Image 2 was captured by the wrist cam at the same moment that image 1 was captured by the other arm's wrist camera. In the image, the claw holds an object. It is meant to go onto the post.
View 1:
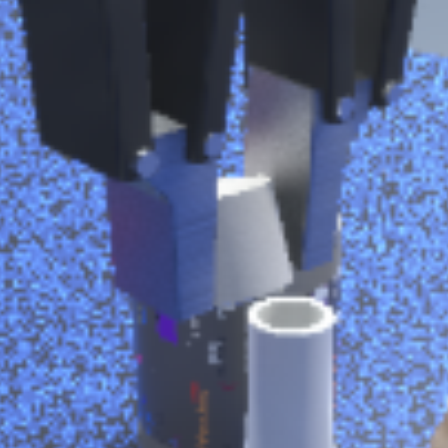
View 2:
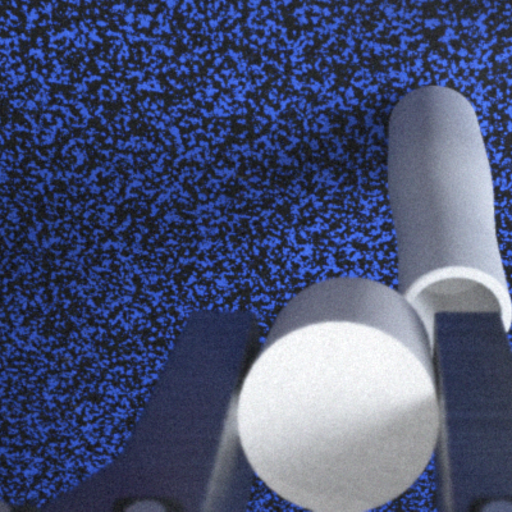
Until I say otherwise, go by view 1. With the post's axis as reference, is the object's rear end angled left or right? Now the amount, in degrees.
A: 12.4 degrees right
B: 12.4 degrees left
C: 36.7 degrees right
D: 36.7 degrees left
B
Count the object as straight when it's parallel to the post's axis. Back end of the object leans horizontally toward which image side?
Left
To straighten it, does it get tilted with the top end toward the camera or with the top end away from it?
Top toward
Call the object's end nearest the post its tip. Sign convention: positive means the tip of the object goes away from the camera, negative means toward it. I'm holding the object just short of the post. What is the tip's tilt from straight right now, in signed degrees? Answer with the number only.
-12.5
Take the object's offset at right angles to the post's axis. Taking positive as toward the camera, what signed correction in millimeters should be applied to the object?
-11 mm
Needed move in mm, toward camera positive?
-11 mm
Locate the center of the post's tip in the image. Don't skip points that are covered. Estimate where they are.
x=291, y=314
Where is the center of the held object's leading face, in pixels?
x=233, y=291
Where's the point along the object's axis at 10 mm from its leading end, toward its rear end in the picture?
x=222, y=244
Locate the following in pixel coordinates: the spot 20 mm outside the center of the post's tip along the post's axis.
x=292, y=228
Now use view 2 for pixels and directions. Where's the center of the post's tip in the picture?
x=455, y=316
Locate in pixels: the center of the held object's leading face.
x=349, y=356
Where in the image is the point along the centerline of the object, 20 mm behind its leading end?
x=339, y=416
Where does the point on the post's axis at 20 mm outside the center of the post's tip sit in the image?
x=465, y=402
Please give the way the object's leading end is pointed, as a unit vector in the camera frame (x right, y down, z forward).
[0.00, -0.12, 0.99]
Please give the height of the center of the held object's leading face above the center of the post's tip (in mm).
11 mm
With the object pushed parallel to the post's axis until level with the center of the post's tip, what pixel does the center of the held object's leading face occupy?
x=352, y=314
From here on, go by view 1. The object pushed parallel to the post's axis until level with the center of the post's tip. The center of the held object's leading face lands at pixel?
x=234, y=338
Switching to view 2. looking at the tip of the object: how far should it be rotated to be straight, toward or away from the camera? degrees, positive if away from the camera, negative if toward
-17.5°
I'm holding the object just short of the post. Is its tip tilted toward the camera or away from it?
Away from the camera.
